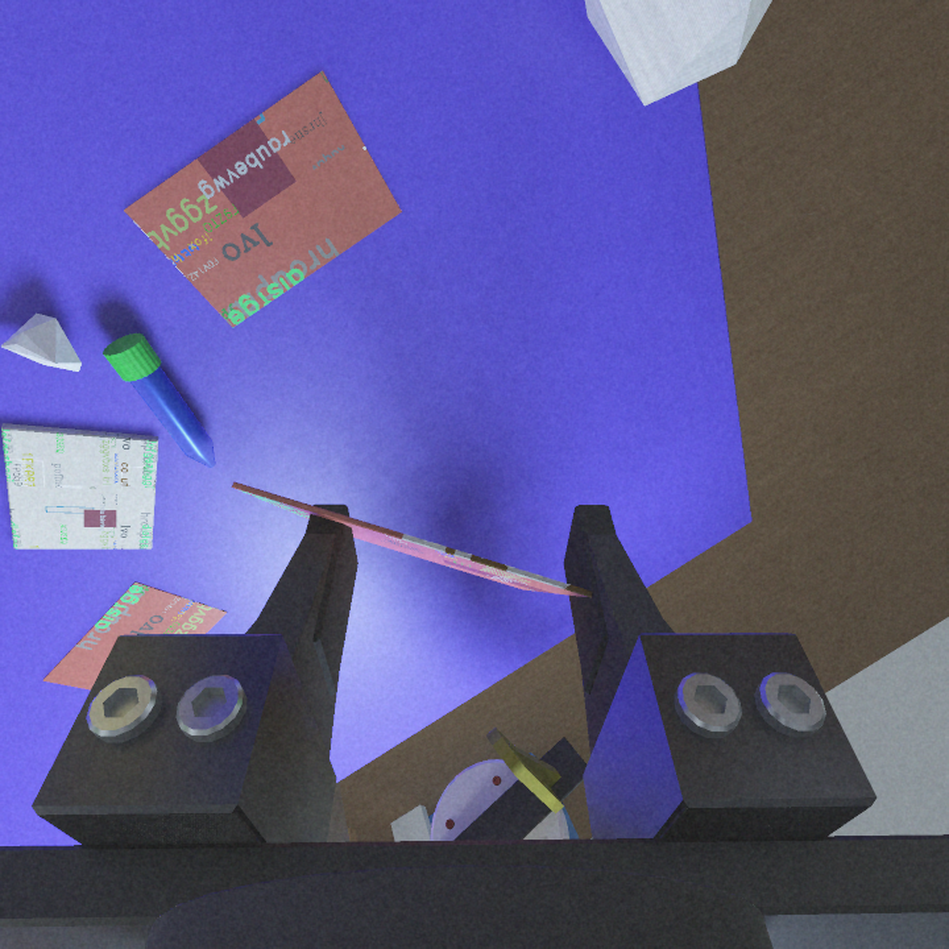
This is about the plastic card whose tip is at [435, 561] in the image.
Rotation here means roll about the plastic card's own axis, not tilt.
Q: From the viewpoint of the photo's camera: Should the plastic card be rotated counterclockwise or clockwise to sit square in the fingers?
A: Counterclockwise
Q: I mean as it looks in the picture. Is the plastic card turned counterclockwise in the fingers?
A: No
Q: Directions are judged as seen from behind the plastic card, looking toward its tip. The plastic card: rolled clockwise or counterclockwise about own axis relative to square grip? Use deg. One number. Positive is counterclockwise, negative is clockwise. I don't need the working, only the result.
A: -16.8
